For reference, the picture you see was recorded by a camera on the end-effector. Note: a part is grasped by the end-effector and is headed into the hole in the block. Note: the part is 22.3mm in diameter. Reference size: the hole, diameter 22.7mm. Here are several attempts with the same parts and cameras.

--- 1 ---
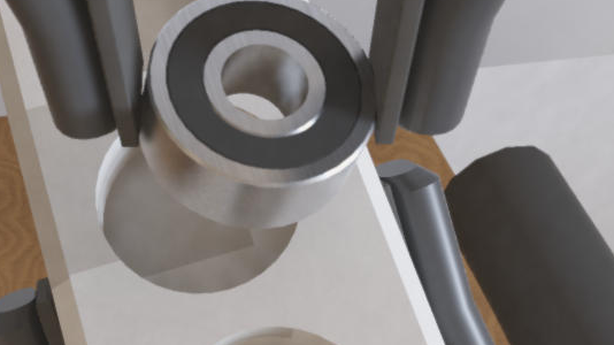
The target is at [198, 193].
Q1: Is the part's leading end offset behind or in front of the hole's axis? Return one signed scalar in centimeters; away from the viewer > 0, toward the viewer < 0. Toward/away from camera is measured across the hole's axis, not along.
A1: 0.29
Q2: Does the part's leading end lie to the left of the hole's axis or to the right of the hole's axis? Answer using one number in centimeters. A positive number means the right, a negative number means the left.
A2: 0.49
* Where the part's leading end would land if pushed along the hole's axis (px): [243, 170]

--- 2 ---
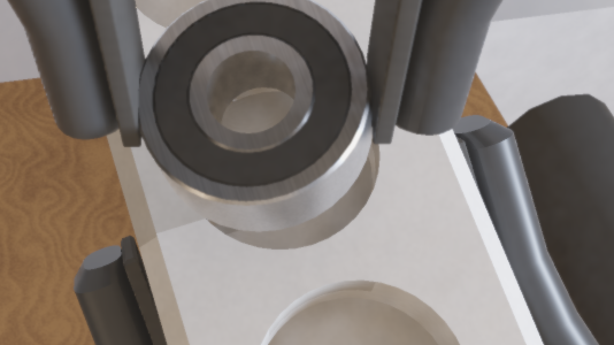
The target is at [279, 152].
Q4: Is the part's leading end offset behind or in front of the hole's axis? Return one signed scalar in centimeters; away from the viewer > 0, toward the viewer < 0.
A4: -0.19
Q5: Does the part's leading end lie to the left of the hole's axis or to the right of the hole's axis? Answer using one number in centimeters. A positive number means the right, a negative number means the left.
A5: -0.19
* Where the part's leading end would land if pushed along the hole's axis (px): [261, 167]

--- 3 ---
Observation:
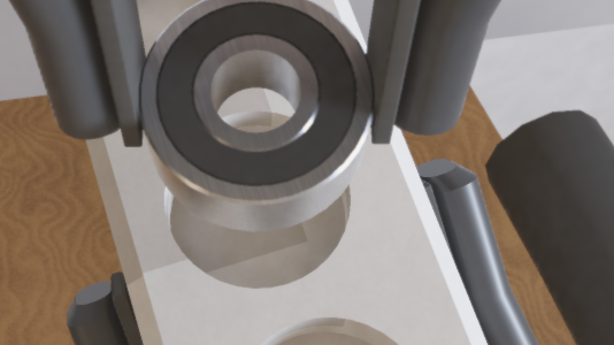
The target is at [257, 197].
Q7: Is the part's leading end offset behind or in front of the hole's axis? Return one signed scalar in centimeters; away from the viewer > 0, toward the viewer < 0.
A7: 0.00
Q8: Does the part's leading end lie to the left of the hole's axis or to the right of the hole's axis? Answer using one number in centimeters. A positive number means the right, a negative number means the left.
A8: 0.00
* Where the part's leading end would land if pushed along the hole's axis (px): [257, 197]

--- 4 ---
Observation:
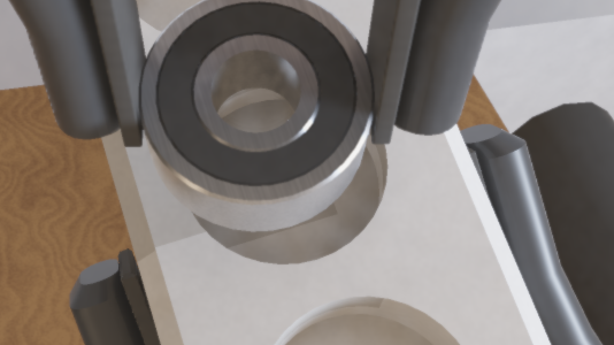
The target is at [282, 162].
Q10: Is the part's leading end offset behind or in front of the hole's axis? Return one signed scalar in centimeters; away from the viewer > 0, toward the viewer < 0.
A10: 0.07
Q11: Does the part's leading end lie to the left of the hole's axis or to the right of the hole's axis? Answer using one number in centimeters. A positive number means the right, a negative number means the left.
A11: -0.29
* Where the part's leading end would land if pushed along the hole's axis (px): [256, 156]

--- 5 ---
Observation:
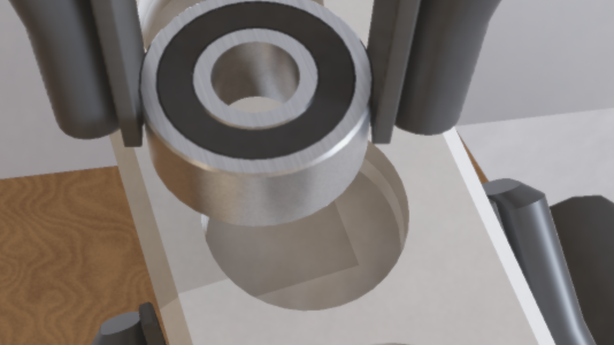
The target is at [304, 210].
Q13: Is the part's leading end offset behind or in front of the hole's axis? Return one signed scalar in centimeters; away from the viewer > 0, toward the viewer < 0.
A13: 0.33
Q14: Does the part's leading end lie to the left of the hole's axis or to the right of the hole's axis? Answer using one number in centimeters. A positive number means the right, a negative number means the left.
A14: -0.53
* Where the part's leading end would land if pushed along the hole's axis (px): [257, 181]

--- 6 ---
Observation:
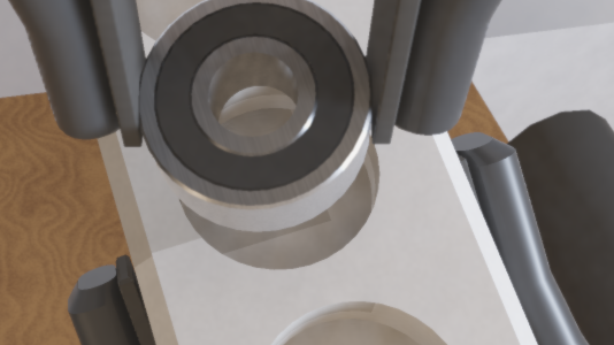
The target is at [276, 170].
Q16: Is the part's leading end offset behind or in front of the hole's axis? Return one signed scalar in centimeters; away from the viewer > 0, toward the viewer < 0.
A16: 0.07
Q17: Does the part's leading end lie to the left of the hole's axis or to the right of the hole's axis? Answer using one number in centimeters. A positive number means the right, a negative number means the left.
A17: -0.19
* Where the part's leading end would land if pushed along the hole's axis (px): [259, 163]

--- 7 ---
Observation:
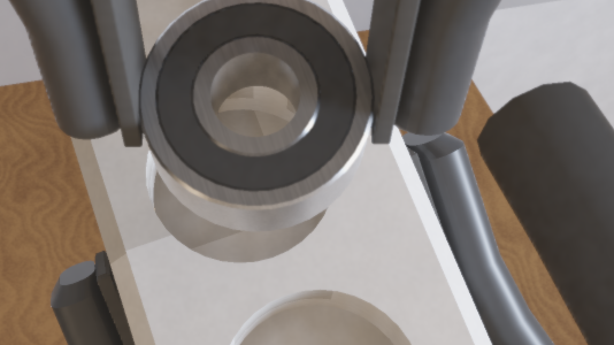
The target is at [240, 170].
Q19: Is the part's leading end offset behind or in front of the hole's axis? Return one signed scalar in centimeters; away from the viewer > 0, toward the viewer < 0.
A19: -0.18
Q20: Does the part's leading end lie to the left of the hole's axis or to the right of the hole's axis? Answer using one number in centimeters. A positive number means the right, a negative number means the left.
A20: 0.20
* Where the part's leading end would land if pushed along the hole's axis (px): [258, 183]

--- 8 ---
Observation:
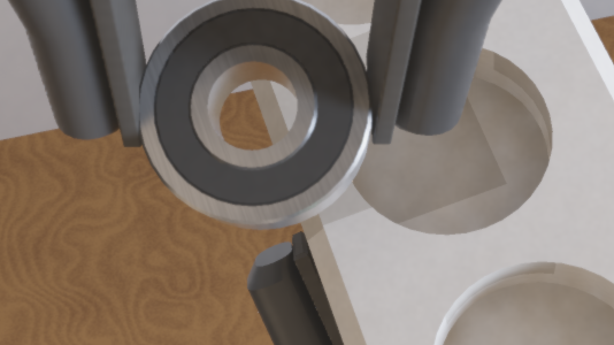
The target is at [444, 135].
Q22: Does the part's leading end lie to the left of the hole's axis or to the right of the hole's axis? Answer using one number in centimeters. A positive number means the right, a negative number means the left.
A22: -1.79
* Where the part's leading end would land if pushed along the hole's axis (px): [284, 165]
